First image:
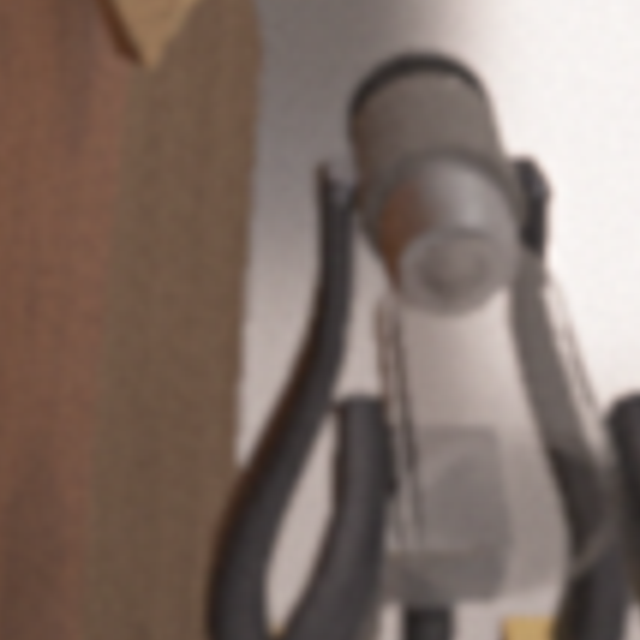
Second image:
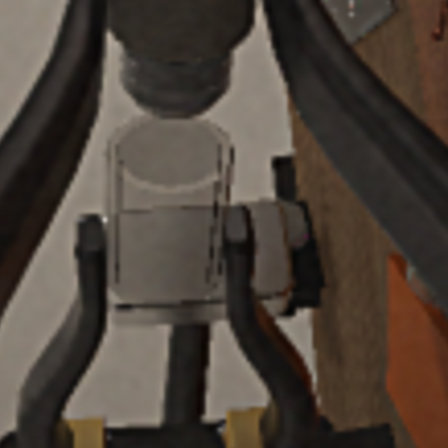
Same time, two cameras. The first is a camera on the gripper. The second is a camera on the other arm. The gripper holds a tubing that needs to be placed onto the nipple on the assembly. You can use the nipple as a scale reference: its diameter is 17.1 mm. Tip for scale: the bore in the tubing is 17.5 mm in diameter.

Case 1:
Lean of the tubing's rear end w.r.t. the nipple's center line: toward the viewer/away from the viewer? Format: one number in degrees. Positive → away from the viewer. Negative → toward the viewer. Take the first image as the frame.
0

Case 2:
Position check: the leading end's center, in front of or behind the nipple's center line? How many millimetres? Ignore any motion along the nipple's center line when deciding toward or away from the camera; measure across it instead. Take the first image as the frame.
4.5 mm in front

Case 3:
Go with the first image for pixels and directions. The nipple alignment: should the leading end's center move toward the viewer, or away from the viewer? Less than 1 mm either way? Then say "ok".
Away
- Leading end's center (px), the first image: (470, 318)
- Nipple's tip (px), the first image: (454, 272)
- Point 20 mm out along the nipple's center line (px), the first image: (474, 366)
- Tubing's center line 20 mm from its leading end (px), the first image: (493, 430)
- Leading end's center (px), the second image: (170, 150)
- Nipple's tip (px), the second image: (174, 91)
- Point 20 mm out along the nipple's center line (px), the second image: (169, 180)
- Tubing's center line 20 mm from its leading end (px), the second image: (165, 227)
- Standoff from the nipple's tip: 17.2 mm
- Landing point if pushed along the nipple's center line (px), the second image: (174, 73)
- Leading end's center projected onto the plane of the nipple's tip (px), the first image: (453, 240)

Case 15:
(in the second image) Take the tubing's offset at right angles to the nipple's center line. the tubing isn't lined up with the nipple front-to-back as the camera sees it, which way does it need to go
forward, toward the camera

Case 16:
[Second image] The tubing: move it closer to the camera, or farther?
Closer
